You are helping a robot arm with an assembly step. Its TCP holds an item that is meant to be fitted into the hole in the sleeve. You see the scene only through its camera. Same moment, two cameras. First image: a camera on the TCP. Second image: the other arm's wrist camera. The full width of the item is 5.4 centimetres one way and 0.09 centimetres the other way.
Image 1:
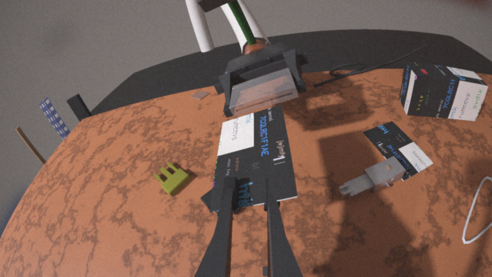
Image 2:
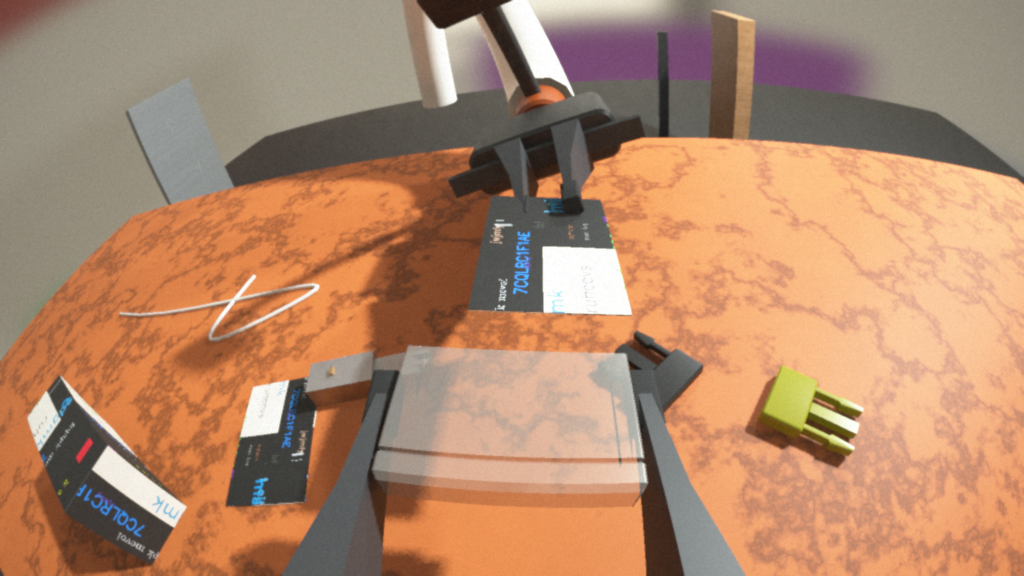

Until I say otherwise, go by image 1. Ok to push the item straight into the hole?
Not yet. Move the item 11 mm to the right and 1 mm away from the viewer. Then guide it straight in.
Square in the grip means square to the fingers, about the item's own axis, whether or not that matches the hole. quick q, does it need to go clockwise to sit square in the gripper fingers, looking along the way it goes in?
yes
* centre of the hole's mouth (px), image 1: (263, 102)
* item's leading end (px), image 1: (251, 113)
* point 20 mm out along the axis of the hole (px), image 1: (264, 115)
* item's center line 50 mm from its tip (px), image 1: (251, 158)
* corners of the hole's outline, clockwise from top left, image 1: (235, 110), (292, 92), (292, 94), (236, 112)
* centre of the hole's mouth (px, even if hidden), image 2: (516, 363)
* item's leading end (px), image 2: (550, 313)
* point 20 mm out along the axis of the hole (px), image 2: (518, 319)
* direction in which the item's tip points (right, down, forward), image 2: [-0.05, 0.62, -0.78]
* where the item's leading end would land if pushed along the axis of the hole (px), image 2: (551, 354)
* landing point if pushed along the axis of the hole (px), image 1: (251, 101)
